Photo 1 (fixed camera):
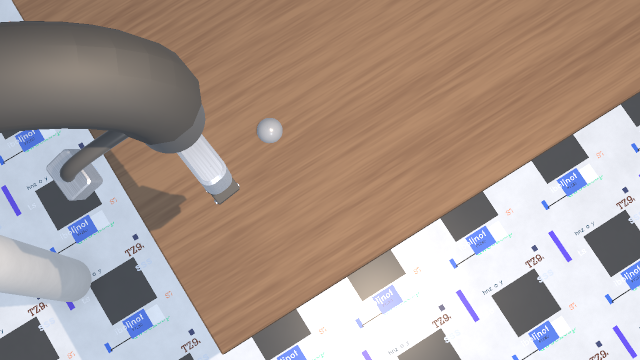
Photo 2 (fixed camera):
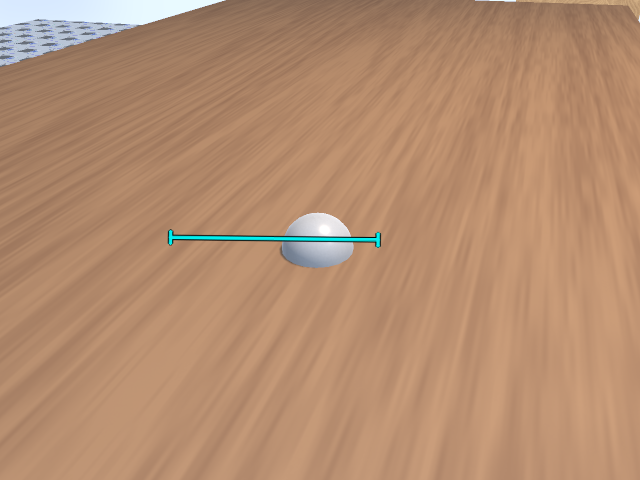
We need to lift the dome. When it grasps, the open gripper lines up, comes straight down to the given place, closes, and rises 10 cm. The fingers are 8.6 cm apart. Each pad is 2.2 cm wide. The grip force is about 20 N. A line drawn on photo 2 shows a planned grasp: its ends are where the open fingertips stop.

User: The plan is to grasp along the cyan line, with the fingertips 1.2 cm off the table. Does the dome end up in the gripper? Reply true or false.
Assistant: false
